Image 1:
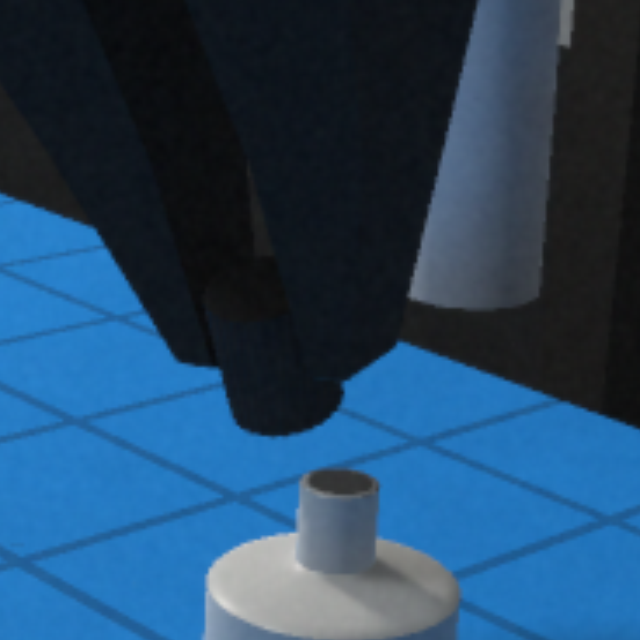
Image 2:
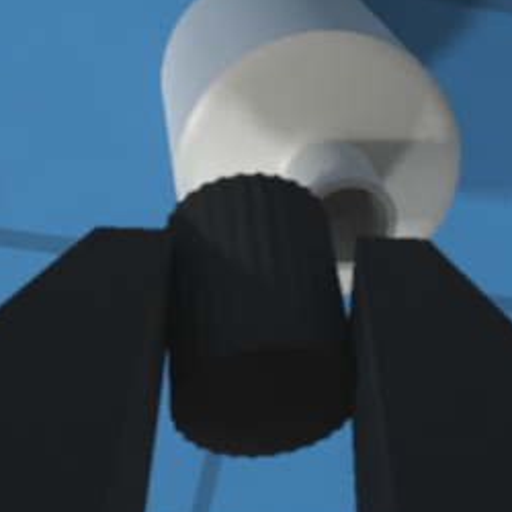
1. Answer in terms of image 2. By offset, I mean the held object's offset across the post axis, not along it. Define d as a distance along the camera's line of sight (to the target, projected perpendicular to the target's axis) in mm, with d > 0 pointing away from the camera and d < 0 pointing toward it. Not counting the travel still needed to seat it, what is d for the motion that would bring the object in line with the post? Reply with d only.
8

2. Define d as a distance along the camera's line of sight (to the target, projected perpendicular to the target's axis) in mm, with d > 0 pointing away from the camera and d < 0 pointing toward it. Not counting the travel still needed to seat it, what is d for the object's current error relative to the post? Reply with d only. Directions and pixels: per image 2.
-8

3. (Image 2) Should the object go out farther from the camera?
Yes

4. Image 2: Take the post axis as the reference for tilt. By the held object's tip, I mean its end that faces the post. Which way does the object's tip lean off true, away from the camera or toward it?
Toward

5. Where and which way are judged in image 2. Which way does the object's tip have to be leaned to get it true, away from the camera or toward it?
Away

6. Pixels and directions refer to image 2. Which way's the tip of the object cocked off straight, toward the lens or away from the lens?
Toward

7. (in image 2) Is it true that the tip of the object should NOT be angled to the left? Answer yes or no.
no

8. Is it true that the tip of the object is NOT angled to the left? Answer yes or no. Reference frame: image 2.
yes

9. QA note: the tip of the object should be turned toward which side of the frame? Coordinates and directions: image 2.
Left

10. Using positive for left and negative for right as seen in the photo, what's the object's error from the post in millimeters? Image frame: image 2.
+11 mm
